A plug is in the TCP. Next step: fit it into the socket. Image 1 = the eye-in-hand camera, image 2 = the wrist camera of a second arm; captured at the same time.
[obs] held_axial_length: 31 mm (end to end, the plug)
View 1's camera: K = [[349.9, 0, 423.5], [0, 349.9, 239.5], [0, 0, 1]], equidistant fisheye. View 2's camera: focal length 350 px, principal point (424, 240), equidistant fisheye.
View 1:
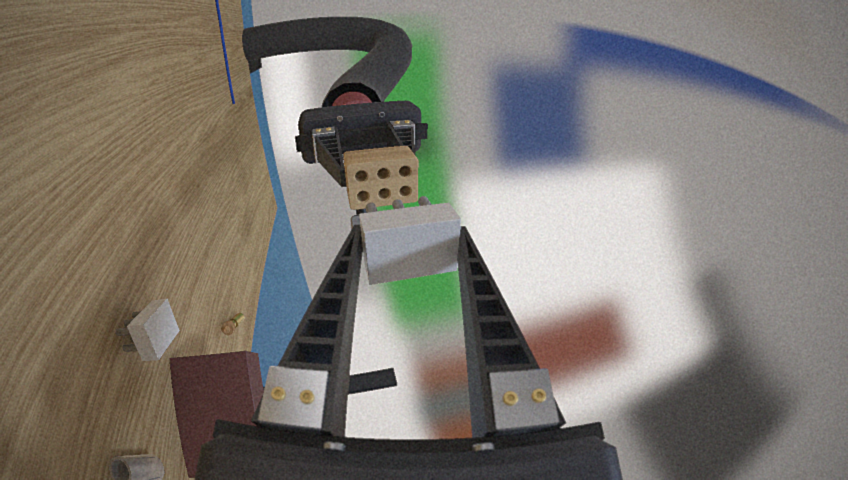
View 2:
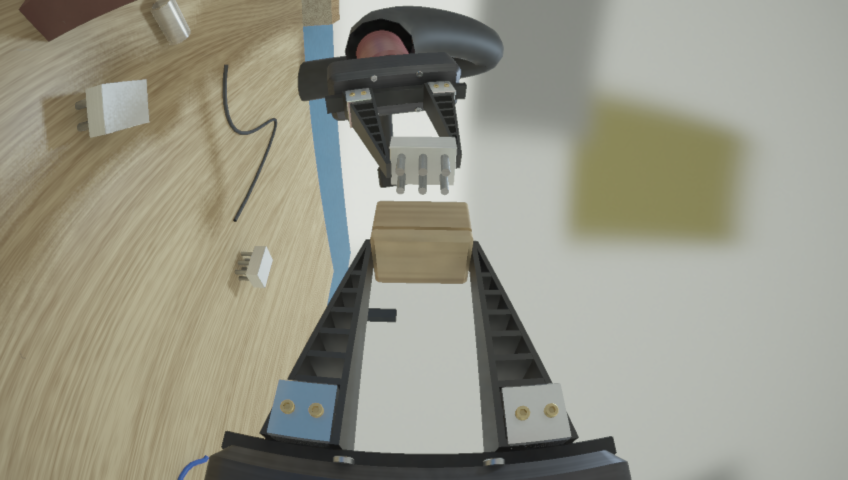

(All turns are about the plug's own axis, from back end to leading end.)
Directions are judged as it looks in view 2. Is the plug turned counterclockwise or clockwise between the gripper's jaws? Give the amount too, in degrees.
Clockwise, 1°
